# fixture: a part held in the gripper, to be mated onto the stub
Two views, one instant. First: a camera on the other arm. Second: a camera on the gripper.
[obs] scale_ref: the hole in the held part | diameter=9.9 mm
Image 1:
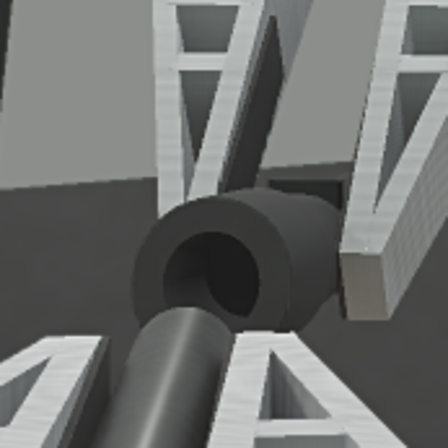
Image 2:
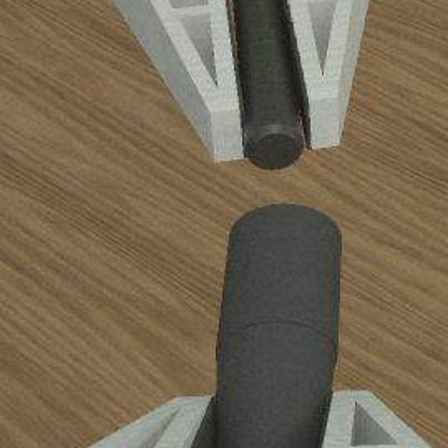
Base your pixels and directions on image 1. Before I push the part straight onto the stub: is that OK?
No. Tilt the part's tail end 12° left and 8° toward the camera, pivoting on its leading end. Then push it straight on.
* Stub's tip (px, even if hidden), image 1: (186, 357)
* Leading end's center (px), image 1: (211, 283)
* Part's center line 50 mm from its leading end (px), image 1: (310, 246)
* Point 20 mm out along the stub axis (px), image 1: (209, 289)
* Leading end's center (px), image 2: (285, 237)
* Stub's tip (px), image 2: (275, 151)
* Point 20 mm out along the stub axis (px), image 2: (284, 231)
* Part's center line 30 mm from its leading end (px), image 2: (271, 421)
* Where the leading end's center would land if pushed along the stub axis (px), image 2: (275, 150)
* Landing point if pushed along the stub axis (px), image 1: (185, 356)
